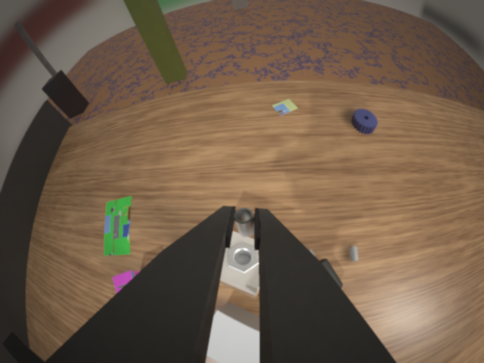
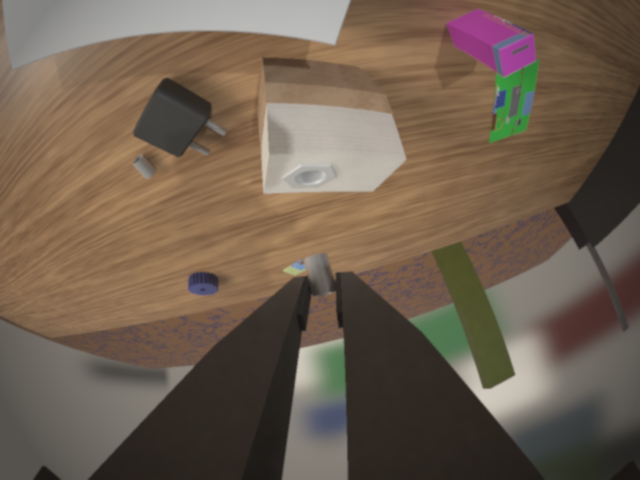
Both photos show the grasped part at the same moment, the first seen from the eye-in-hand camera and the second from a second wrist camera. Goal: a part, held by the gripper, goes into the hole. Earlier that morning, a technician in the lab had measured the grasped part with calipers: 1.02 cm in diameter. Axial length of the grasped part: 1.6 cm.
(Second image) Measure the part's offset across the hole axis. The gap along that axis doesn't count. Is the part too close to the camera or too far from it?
Too far

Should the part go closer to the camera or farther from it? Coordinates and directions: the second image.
Closer

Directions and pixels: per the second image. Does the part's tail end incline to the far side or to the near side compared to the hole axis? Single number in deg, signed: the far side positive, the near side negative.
-2

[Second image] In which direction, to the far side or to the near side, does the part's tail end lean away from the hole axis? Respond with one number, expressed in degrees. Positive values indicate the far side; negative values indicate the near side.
-2

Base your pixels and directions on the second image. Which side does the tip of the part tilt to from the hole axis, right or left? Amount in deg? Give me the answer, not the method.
Left, 7°

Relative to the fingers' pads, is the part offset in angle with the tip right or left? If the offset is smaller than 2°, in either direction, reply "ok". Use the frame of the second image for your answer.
Left
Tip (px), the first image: (247, 229)
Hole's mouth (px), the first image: (242, 256)
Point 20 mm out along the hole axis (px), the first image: (242, 245)
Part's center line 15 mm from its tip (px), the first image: (243, 215)
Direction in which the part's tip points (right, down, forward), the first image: [0.14, 0.67, 0.73]
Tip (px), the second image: (315, 257)
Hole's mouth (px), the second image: (310, 178)
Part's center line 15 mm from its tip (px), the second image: (324, 292)
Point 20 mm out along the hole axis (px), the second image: (316, 222)
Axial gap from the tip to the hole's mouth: 33.6 mm
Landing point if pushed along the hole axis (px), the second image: (305, 182)
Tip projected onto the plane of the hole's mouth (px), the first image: (246, 252)
